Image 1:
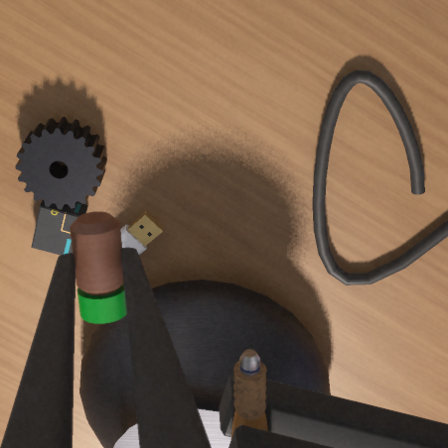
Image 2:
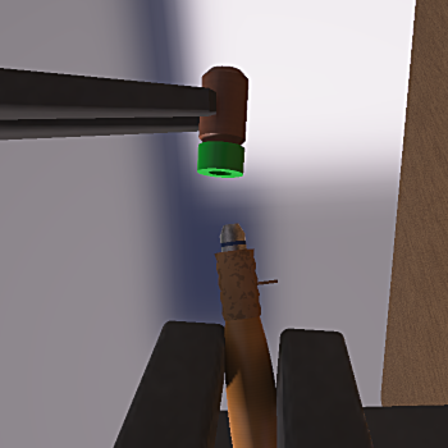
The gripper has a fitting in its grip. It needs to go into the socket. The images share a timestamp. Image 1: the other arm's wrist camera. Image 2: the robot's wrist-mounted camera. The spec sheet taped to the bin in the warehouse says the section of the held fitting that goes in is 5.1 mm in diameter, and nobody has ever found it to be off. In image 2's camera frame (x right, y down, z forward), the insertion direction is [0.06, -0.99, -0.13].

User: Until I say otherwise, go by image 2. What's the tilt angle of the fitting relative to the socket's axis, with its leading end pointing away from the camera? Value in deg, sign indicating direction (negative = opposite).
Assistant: -1
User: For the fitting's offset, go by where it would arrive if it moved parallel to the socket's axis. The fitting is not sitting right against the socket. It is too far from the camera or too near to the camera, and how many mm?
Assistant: Too near to the camera, by 34.3 mm.
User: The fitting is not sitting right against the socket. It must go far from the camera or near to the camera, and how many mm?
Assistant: Far from the camera, by 34.3 mm.
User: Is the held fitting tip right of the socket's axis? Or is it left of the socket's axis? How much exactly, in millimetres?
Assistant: 3.1 mm right
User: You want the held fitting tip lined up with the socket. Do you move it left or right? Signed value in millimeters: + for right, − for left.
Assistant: -3.1
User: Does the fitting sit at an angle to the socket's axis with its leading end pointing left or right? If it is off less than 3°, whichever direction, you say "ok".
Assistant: left
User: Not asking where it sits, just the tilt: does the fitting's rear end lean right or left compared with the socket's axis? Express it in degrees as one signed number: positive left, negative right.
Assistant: -11
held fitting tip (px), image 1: (250, 353)
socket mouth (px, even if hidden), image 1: (104, 311)
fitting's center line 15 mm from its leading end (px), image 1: (250, 398)
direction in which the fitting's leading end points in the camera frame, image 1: [-0.08, -0.87, -0.48]
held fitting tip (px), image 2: (231, 224)
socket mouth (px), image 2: (220, 173)
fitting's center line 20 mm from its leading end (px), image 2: (243, 324)
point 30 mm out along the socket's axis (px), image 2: (213, 295)
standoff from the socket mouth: 15.9 mm
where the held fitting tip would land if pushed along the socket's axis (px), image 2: (236, 141)
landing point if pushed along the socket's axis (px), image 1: (247, 295)
